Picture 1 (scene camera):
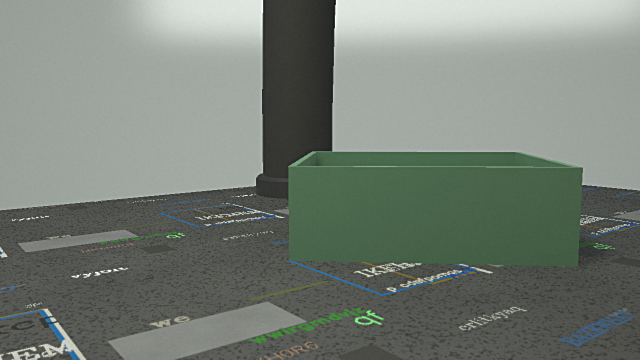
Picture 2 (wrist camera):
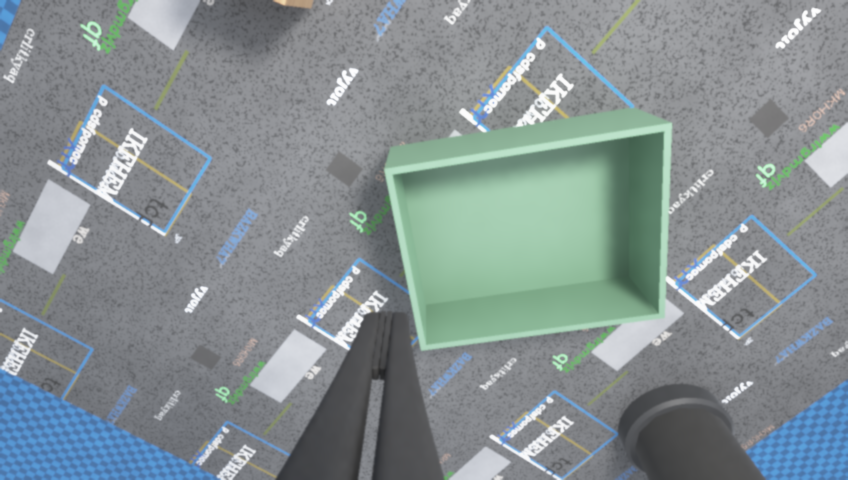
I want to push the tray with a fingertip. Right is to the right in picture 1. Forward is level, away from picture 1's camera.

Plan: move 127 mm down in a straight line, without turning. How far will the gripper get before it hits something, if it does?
All the way
